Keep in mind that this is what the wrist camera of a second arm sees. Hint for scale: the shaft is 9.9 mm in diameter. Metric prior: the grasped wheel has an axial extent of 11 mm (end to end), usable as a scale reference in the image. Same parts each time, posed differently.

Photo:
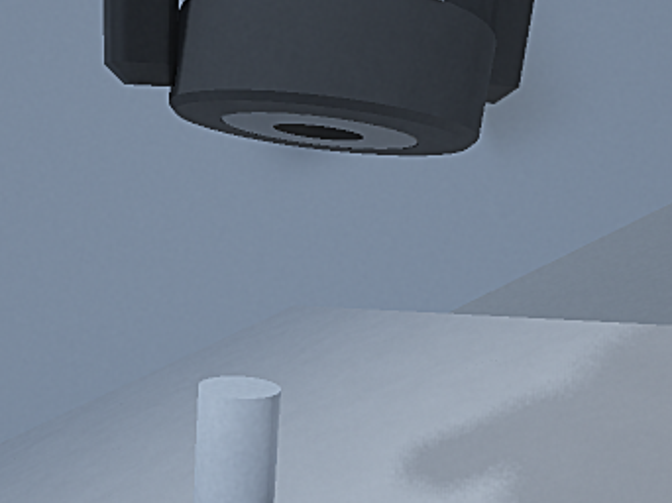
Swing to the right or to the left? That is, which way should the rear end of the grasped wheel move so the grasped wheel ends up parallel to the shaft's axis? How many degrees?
Left, 5°
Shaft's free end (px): [239, 386]

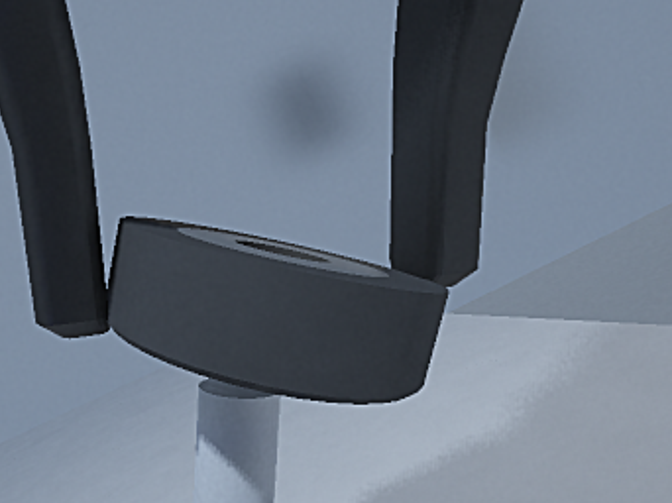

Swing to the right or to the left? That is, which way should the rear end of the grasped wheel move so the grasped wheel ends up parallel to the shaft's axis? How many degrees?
Left, 9°
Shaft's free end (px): [239, 386]

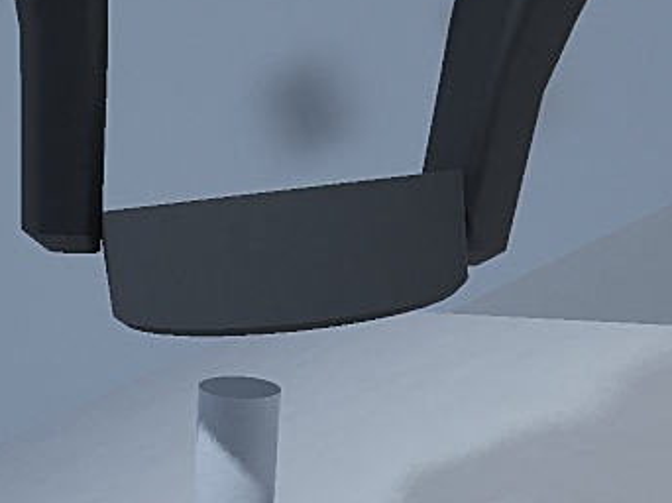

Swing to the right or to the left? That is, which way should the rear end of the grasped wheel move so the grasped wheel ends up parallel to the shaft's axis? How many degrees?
Right, 9°
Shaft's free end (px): [239, 386]

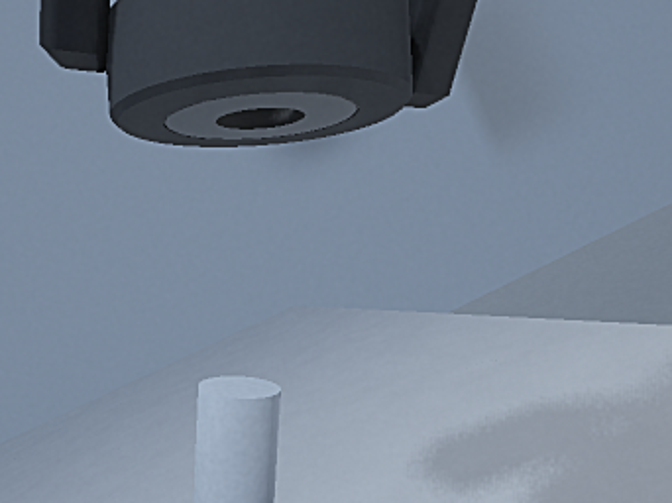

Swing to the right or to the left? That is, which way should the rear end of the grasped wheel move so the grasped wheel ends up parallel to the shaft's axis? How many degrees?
Right, 7°
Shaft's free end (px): [239, 386]

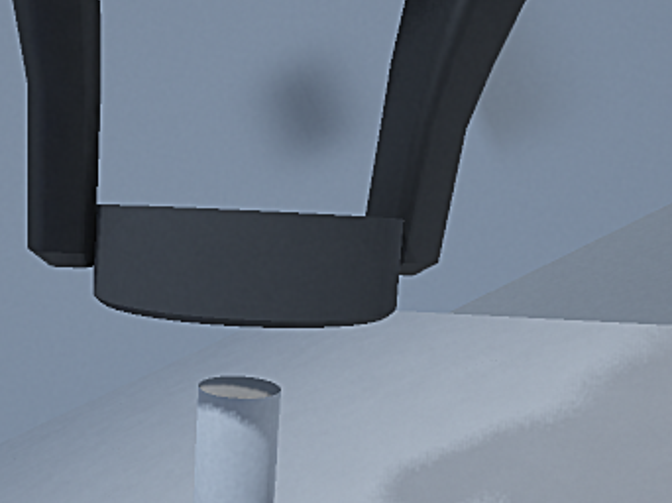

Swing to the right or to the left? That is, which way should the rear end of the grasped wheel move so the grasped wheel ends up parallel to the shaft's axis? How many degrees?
0°
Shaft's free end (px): [239, 386]
